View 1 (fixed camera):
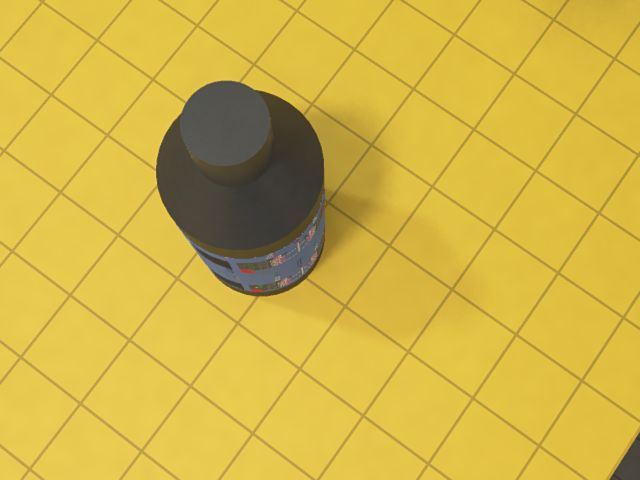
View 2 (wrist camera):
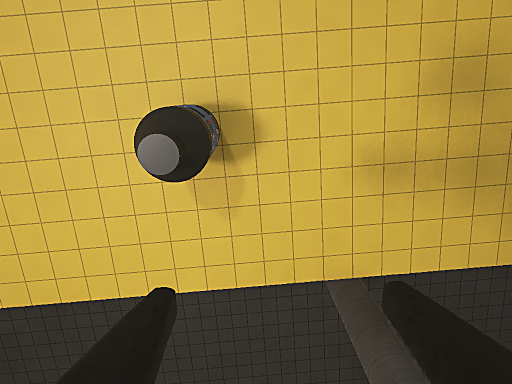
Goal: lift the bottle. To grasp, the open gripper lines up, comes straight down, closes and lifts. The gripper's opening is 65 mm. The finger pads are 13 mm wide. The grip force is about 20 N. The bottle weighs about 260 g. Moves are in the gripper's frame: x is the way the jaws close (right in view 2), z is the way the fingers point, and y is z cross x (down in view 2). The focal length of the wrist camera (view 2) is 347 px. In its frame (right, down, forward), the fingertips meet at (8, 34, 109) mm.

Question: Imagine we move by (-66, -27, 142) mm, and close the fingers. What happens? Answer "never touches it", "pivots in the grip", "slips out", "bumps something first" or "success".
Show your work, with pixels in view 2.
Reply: Open fingertips: (115, 152) and (210, 150)
Their height above the table: 151 mm
Way in: clear.
The fingers overlap it by 5 mm from their tips.
Width at the pads: 27 mm
Once gripped, the pads press on it head-on.
Weight: about 260 g
Center of mass: (182, 139), 2 mm horizontally from the middle of where it's gripped
The pads can hold that.
Answer: success

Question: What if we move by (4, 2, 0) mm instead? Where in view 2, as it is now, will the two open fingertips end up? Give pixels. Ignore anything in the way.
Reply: (190, 307) and (394, 301)

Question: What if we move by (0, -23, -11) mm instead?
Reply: (162, 250) and (405, 244)

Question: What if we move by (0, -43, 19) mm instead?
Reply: (178, 156) and (371, 153)

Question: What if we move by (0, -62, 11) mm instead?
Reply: (168, 95) and (386, 92)

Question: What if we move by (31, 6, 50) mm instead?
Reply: (266, 249) and (406, 245)

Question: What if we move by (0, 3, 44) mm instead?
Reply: (196, 252) and (343, 248)
